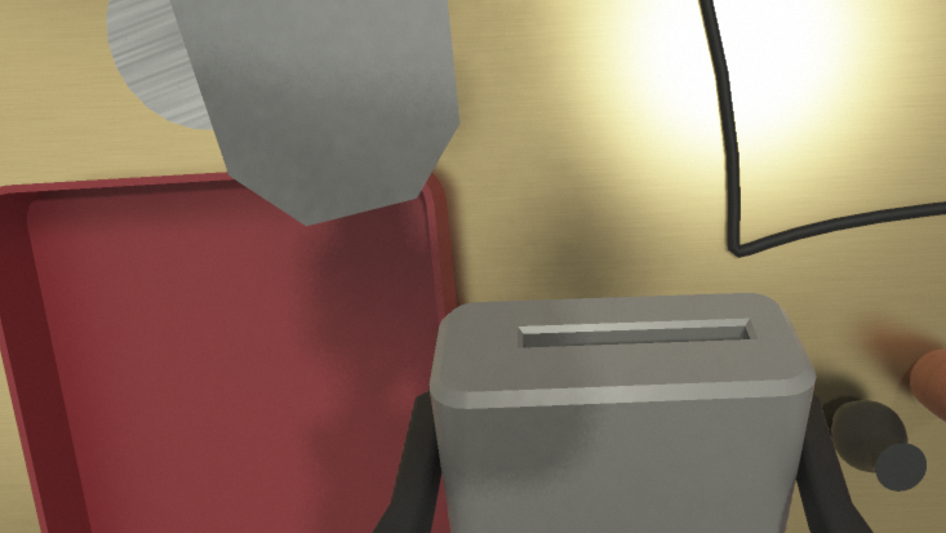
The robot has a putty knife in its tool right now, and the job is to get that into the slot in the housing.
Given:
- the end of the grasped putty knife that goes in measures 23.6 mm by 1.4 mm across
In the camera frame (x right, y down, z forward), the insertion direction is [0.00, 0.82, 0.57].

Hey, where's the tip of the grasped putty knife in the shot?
[361, 210]
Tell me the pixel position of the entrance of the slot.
[636, 332]
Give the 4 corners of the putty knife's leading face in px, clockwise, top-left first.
[304, 222], [414, 194], [416, 198], [306, 226]
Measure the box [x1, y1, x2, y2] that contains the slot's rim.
[523, 321, 751, 344]
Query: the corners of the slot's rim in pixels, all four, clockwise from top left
[523, 329], [745, 321], [751, 336], [523, 344]
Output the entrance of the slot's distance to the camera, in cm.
9.0 cm
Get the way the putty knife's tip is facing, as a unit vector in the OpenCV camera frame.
[-0.02, 0.72, 0.69]
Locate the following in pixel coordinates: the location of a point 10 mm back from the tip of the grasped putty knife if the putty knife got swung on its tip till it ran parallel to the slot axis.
[345, 120]
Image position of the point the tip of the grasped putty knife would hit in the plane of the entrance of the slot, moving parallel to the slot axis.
[378, 305]
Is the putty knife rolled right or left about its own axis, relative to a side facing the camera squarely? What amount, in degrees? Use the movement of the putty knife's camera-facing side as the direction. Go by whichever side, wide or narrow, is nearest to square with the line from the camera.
9° right
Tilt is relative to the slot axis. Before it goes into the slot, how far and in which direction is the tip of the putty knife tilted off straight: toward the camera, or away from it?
10° away from the camera
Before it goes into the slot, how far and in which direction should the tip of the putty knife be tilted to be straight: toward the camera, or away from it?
10° toward the camera
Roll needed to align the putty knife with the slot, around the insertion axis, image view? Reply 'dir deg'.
cw 24
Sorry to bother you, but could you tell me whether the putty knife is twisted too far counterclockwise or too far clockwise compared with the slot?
Counterclockwise
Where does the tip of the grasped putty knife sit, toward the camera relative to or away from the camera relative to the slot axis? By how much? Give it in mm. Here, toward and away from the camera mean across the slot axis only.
10 mm away
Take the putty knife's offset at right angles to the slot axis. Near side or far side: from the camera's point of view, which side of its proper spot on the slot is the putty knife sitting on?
Far side
